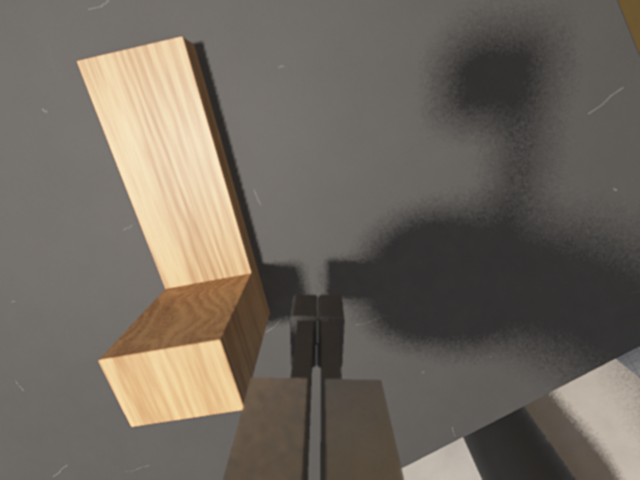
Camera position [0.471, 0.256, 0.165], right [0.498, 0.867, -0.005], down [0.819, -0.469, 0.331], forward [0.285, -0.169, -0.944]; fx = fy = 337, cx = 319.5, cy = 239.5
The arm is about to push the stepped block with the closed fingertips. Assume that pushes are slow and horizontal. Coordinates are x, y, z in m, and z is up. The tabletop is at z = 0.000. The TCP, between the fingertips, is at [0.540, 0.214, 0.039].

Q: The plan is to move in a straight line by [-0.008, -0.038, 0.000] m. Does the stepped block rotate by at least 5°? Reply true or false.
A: true

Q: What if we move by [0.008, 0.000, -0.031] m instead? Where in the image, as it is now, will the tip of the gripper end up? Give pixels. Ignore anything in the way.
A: [325, 297]

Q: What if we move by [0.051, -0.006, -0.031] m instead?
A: [353, 360]

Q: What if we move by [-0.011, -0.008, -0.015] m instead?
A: [290, 290]

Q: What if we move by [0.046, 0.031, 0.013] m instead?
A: [436, 386]

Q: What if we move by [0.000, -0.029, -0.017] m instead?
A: [267, 324]

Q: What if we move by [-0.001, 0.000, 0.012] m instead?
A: [316, 332]
